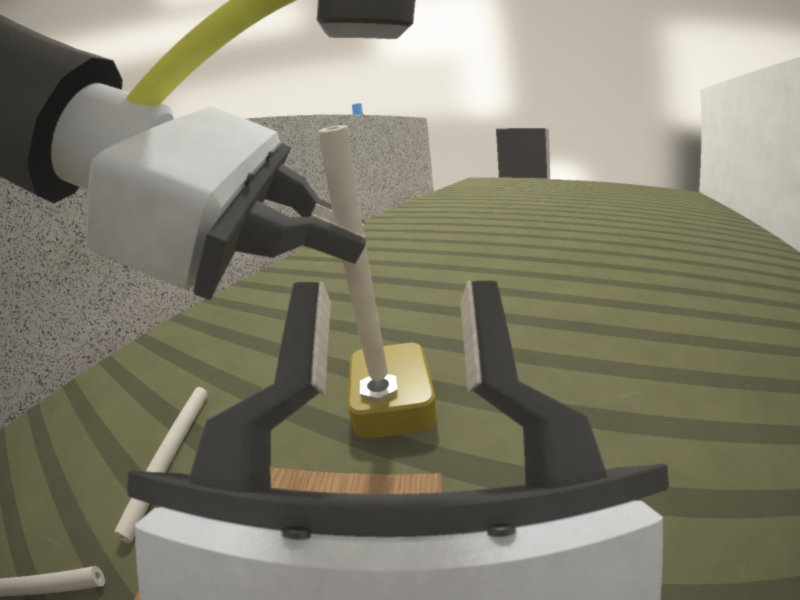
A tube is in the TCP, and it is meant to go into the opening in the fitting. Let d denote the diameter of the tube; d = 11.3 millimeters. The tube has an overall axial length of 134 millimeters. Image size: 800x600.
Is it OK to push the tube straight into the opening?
Not yet. Swing the tube's top 12.5 deg farther from the camera, pivoting on its tip. Shift the tube 1.3 mm left. Then slide it straight in.
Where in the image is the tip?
(378, 372)
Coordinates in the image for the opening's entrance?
(378, 384)
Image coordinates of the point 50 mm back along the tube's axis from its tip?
(364, 305)
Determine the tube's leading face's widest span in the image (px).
20 px
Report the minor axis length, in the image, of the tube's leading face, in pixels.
14 px
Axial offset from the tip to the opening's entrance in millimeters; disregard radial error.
8.3 mm
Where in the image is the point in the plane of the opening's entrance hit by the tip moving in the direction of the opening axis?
(380, 384)
